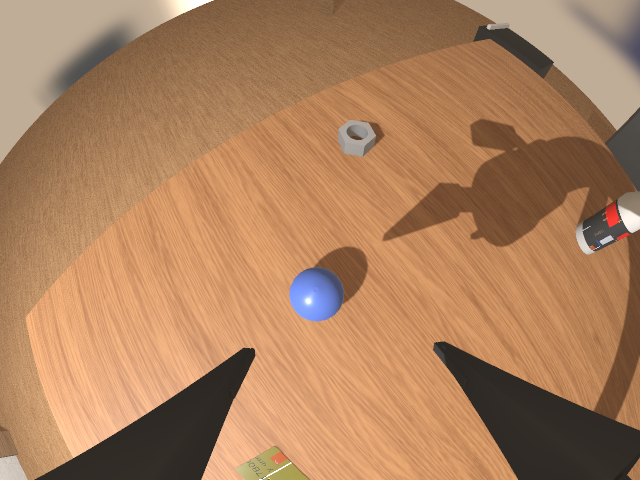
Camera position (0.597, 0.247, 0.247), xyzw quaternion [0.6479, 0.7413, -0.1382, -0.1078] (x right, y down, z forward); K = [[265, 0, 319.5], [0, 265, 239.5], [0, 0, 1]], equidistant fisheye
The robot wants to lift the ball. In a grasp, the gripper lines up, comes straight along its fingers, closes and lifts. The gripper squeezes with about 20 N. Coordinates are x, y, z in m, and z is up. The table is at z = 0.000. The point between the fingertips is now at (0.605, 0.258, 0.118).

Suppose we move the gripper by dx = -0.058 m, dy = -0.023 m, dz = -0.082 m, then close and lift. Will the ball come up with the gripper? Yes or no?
No

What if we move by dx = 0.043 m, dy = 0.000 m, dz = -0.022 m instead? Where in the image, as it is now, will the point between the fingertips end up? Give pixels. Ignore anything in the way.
(332, 420)

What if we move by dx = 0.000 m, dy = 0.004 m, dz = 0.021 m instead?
(359, 357)

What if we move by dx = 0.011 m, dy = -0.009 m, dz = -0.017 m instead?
(324, 369)

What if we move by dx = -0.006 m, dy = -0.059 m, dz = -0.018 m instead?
(240, 322)

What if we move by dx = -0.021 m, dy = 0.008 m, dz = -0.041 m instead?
(357, 317)

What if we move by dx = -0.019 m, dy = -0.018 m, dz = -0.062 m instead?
(317, 316)

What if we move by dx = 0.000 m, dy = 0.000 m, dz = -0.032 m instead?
(342, 349)
